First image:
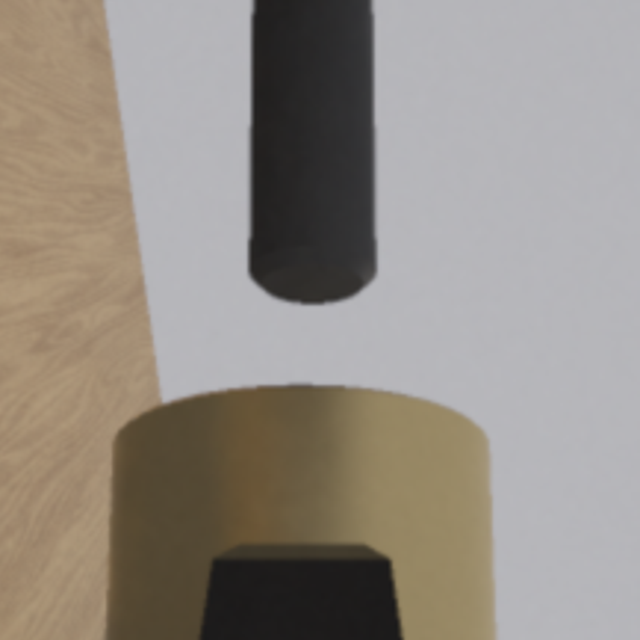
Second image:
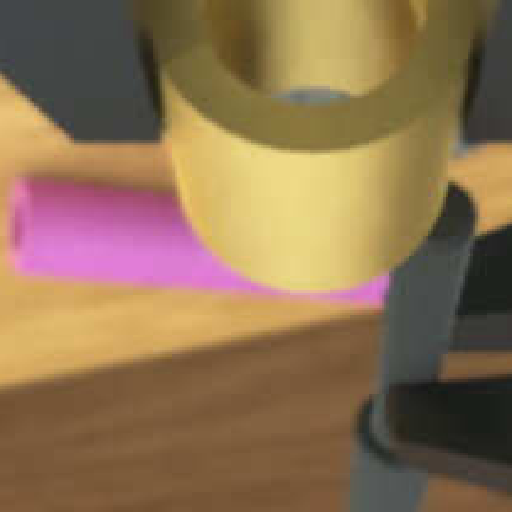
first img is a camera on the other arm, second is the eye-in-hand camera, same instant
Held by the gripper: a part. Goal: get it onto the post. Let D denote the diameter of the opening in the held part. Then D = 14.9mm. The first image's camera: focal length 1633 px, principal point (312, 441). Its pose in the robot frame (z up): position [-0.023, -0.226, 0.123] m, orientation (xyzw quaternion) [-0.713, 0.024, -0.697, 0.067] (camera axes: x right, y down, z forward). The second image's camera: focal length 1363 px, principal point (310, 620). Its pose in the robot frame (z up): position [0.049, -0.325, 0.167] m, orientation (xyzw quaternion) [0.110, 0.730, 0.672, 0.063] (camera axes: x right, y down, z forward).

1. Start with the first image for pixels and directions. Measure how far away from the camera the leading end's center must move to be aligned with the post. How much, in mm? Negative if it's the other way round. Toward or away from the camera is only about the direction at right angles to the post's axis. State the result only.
-10.7
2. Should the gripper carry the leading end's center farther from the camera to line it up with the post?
no
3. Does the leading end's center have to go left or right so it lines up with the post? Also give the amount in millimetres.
right, 0.6 mm
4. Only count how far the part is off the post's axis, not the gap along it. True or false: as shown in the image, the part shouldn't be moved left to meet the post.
True
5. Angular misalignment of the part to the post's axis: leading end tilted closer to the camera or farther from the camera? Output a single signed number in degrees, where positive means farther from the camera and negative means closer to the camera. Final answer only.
0.0
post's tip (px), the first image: (312, 285)
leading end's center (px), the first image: (301, 446)
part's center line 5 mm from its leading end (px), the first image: (301, 529)
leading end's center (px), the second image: (312, 169)
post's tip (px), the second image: (438, 211)
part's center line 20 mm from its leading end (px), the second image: (312, 11)
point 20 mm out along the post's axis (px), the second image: (463, 69)
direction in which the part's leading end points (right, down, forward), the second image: [0.00, 0.20, 0.98]
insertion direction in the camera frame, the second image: [0.00, 0.20, 0.98]
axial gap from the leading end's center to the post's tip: 5.6 mm
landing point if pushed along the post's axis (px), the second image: (312, 204)
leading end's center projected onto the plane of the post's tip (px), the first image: (301, 356)
